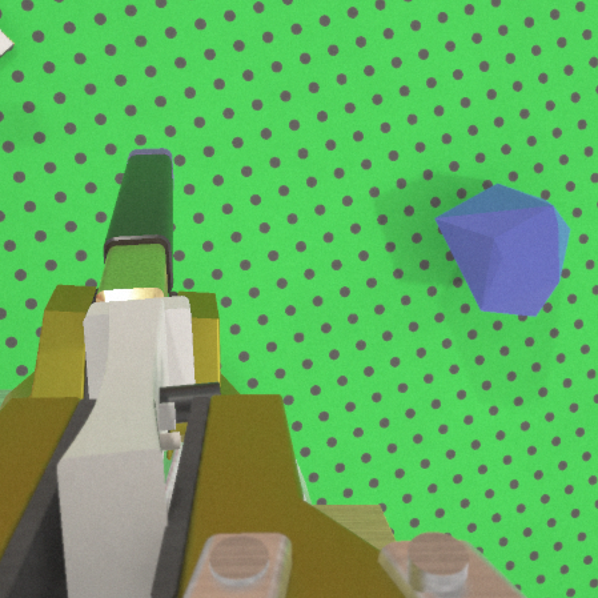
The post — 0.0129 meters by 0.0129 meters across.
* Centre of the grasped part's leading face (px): (142, 346)
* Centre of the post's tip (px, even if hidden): (131, 323)
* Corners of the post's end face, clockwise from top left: (105, 303), (153, 300), (156, 343), (109, 346)
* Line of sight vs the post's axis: 25 degrees
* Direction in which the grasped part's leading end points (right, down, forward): [-0.17, -0.13, 0.98]
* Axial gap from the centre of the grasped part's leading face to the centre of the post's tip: 0.0128 m
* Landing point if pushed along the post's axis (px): (145, 315)

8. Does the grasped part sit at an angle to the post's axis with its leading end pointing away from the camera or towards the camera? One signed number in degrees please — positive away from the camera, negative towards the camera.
+10

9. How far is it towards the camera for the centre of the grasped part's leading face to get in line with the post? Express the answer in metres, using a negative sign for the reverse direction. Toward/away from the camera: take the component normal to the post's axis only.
-0.0019

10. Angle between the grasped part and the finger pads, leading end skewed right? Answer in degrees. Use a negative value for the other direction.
-9
